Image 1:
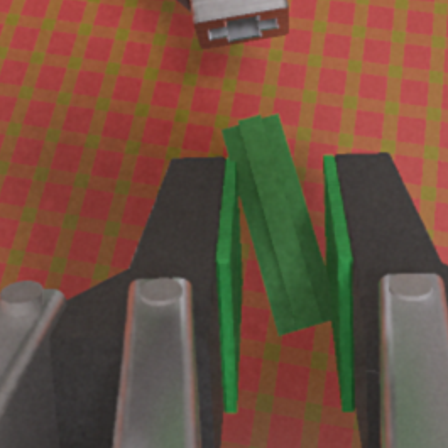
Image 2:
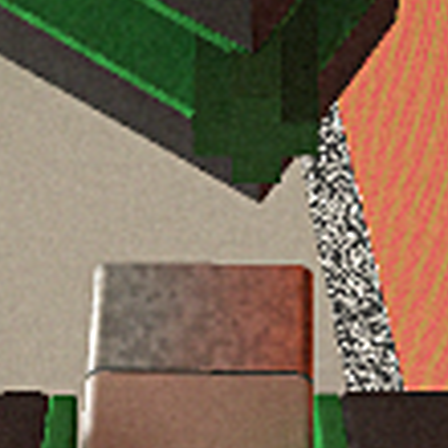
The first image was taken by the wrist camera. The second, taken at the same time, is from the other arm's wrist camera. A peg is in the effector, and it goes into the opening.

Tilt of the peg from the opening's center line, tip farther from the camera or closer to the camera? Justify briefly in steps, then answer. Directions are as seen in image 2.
Tip at x=256, y=141
10 mm back along its center line: x=256, y=41
If it were straight, that would be at x=258, y=32
The difference has a component of 9.1 px farther from the camera
At about 8.27 px/mm, that's 9.1 / 8.27 = 1.1 mm
Its back end leans asin(1.1 / 10) = 6° that way, so its tip points closer to the camera
So: closer

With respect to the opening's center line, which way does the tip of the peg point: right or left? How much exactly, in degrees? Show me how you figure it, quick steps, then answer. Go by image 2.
Tip at x=256, y=141
10 mm back along its center line: x=256, y=41
If it were straight, that would be at x=258, y=32
The difference has a component of 1.2 px left
At about 13.36 px/mm, that's 1.2 / 13.36 = 0.1 mm
Its back end leans asin(0.1 / 10) = 1° that way, so its tip points right
So: right, 1 deg
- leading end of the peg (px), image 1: x=250, y=123
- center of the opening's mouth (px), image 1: x=243, y=29
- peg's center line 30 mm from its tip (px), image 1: x=309, y=325
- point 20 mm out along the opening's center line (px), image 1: x=266, y=156
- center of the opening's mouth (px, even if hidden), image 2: x=206, y=321
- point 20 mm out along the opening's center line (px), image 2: x=215, y=88
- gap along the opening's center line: 14.1 mm
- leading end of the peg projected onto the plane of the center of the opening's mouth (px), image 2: x=252, y=310
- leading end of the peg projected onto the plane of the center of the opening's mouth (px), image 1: x=234, y=36

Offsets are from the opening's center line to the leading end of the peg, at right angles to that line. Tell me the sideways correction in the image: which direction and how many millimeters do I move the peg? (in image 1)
Right, 1.5 mm

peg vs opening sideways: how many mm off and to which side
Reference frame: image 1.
1.5 mm, left
